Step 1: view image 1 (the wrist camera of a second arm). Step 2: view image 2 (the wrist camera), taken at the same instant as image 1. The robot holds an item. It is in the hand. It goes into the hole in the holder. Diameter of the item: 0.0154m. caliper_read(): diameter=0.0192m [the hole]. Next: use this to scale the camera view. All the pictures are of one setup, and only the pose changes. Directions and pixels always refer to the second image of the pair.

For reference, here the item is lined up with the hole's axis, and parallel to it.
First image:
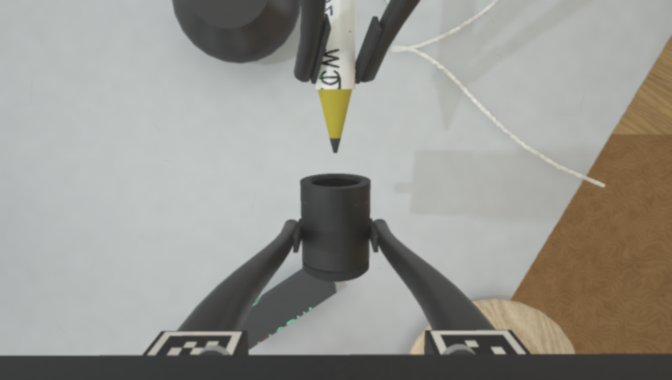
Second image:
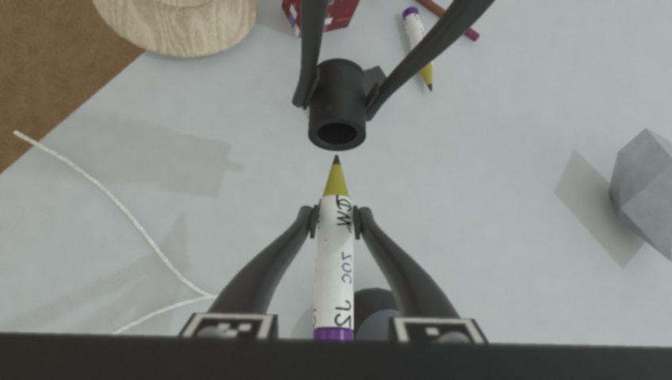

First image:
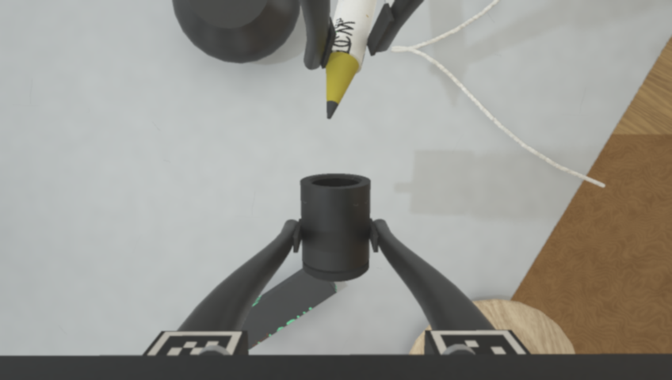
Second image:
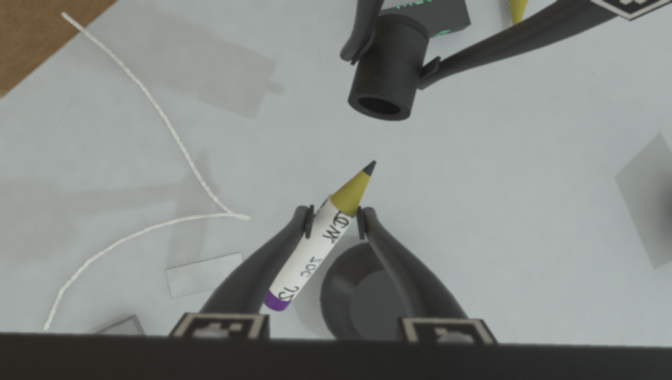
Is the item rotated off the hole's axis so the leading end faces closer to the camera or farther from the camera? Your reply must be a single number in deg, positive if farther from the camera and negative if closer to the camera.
-28

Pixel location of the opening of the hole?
(378, 108)

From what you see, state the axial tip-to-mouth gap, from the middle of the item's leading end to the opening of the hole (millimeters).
25 mm

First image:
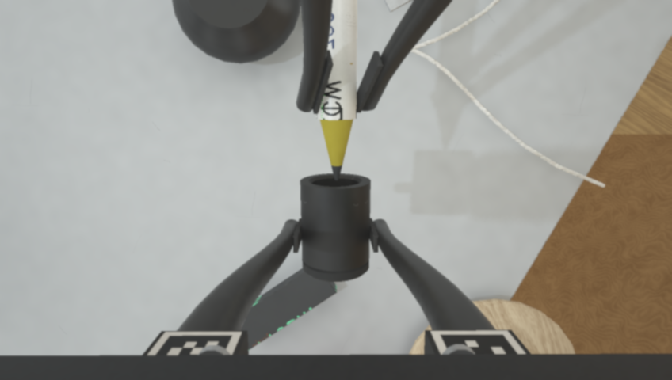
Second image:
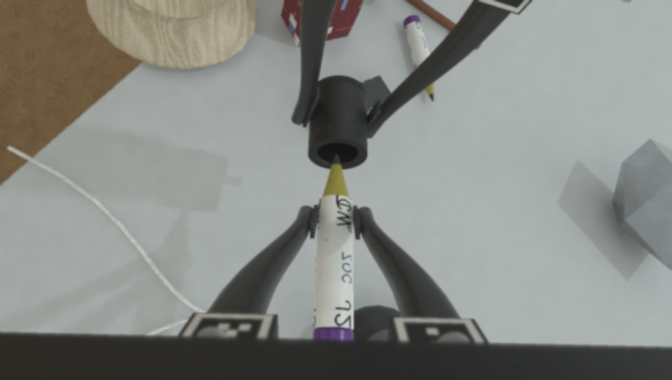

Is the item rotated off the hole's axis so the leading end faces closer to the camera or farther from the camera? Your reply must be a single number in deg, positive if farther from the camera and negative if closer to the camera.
0

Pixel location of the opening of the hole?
(337, 155)

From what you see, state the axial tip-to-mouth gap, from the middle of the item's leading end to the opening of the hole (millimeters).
0 mm

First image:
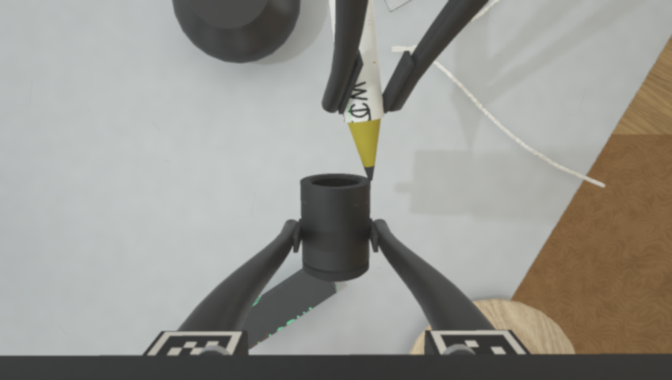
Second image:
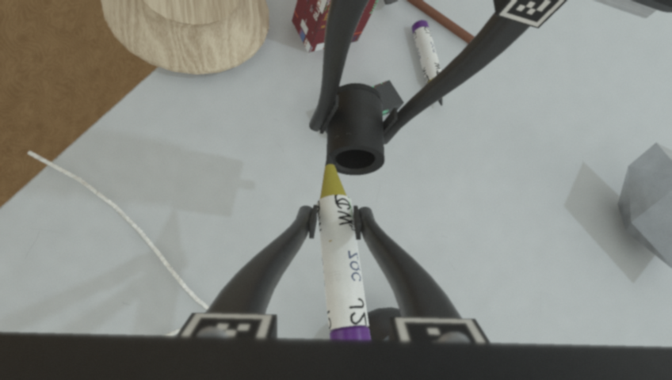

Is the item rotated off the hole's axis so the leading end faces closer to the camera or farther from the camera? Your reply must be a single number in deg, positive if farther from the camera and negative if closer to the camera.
0

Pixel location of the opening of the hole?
(355, 161)

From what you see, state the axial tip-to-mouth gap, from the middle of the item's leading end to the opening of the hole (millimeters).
0 mm

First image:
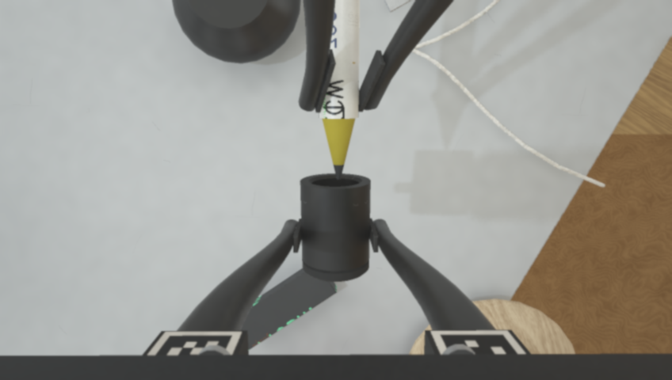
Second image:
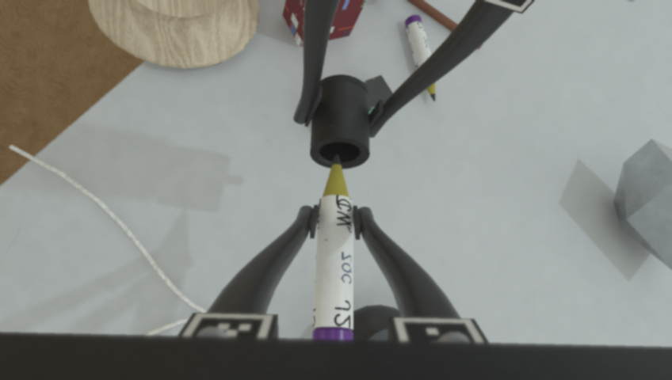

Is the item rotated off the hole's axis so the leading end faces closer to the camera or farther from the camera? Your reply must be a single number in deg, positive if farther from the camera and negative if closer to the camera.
0

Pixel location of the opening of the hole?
(339, 154)

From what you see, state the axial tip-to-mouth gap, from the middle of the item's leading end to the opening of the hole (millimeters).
0 mm

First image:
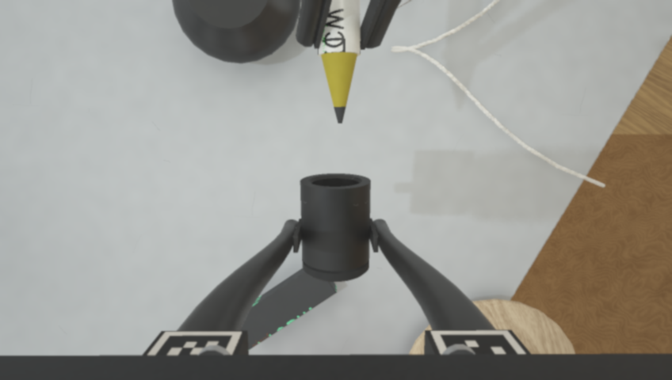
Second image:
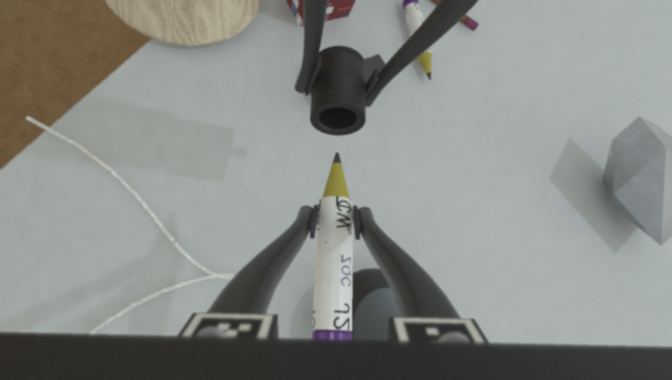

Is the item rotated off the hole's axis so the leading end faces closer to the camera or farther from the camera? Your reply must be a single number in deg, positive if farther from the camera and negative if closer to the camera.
-4

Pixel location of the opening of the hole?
(337, 120)

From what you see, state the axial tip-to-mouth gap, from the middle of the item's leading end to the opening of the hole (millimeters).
23 mm
